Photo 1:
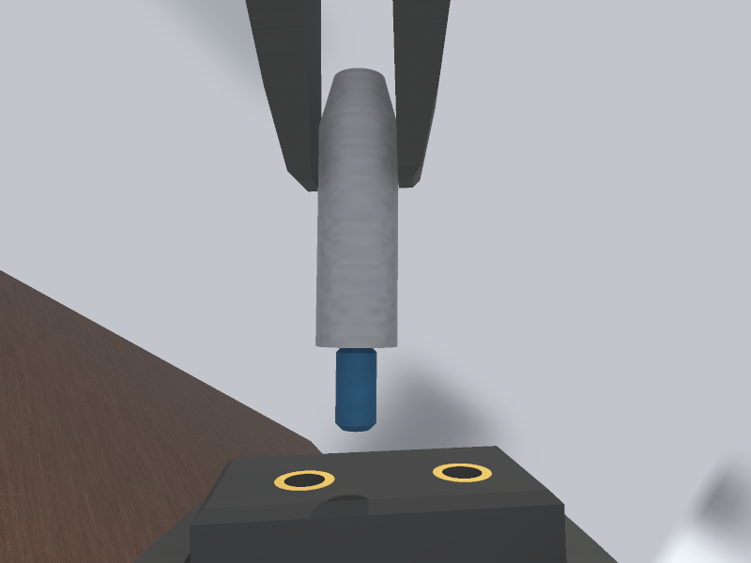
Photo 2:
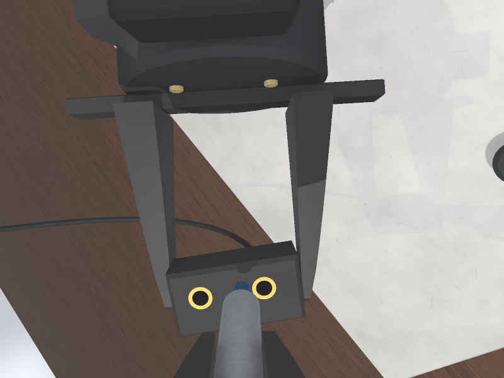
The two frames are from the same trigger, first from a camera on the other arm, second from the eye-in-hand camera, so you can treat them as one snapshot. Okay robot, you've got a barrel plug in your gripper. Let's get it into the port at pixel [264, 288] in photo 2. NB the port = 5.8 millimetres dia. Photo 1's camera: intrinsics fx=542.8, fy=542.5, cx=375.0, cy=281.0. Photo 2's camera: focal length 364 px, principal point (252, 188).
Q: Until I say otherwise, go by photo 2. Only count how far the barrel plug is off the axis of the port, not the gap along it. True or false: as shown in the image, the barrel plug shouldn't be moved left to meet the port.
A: True

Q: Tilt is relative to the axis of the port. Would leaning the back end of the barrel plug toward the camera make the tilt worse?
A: No

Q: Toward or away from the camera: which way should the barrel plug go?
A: Away from the camera

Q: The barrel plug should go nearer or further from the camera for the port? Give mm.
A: Further, 5 mm.

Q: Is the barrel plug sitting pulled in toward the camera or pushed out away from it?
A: Pulled in toward the camera, 5 mm.

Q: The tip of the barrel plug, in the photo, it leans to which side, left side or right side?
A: right

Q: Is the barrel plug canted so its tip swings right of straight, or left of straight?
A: Right
